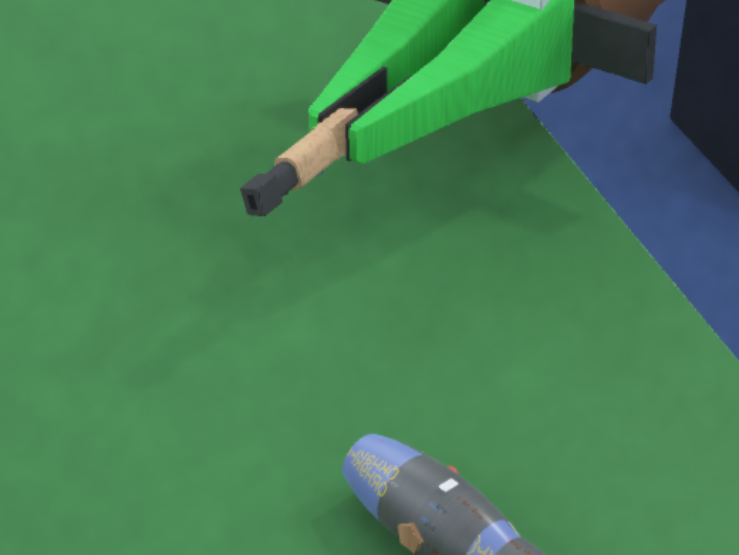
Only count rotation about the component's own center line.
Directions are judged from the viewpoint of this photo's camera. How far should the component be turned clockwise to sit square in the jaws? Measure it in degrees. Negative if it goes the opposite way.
15.1
